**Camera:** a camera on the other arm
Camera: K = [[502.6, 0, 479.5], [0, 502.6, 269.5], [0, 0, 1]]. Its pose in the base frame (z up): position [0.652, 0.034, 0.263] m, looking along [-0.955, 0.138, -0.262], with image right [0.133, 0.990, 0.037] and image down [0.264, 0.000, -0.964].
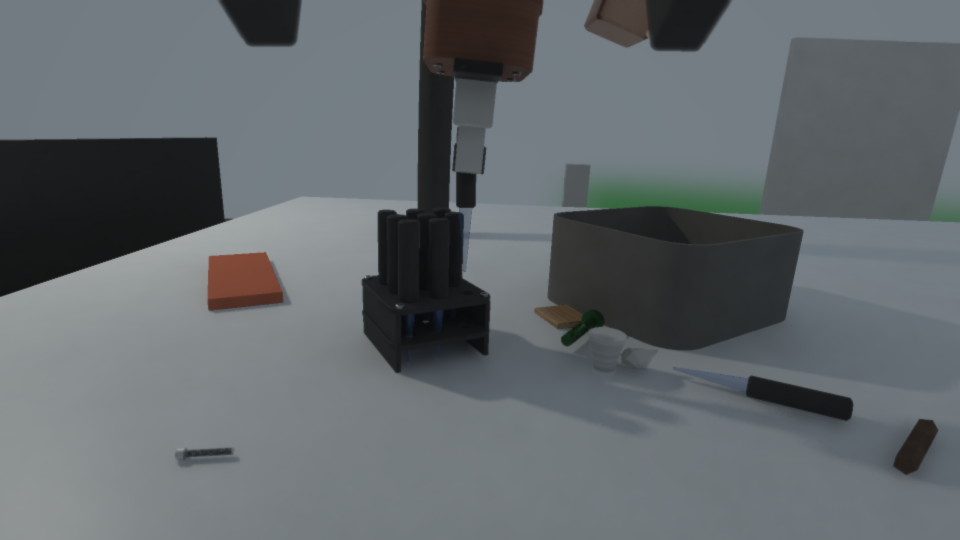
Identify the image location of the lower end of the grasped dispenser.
[464, 271]
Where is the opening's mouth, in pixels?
[466, 293]
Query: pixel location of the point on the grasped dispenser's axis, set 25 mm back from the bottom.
[465, 229]
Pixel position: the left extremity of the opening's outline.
[458, 292]
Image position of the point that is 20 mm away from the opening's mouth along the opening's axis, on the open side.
[467, 260]
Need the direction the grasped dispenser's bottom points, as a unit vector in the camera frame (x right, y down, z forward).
[-0.02, 0.98, 0.18]
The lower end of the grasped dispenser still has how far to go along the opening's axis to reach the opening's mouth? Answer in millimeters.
13.3 mm
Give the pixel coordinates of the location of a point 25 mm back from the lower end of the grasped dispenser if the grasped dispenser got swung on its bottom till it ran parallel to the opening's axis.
[465, 230]
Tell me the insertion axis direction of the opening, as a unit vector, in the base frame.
[0.00, 0.00, -1.00]
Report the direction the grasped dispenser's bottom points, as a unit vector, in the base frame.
[0.08, 0.00, -1.00]
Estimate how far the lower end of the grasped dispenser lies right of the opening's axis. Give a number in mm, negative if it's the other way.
-1.3
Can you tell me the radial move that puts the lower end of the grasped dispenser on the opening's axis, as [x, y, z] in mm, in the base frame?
[0.1, 1.3, 0.0]
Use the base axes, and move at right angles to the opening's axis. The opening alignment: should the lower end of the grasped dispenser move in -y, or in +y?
+y
